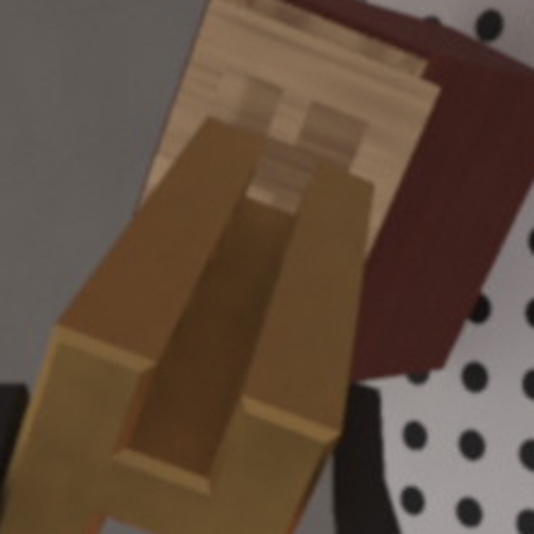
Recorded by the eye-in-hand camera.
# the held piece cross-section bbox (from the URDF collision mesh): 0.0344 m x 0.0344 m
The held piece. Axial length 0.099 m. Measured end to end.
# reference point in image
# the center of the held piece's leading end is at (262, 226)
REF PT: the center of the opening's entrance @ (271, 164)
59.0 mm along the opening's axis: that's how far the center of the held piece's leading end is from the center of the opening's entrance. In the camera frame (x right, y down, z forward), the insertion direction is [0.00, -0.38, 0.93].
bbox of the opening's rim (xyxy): [175, 71, 369, 252]
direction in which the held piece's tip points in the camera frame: [0.08, -0.41, 0.91]
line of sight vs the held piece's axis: 21 degrees
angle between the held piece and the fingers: 15 degrees
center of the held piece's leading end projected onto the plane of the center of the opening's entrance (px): (274, 155)
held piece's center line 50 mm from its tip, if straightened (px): (245, 320)

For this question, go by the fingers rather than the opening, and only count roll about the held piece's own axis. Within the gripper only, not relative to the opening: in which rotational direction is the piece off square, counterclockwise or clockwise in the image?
Clockwise

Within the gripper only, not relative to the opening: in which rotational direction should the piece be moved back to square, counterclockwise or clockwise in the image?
Counterclockwise

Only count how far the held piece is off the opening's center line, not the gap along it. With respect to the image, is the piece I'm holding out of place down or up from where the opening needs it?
up

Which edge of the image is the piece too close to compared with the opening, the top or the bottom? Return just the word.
top

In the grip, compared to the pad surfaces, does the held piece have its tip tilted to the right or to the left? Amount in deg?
right, 5 degrees

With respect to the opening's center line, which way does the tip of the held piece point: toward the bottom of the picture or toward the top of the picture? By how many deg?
up, 2 degrees

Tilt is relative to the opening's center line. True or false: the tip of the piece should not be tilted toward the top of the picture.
True
